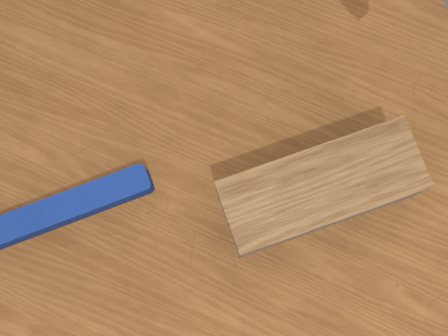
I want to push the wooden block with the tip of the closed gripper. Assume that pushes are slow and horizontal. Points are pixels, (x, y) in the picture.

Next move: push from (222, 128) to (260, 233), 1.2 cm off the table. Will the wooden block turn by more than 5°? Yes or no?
Yes
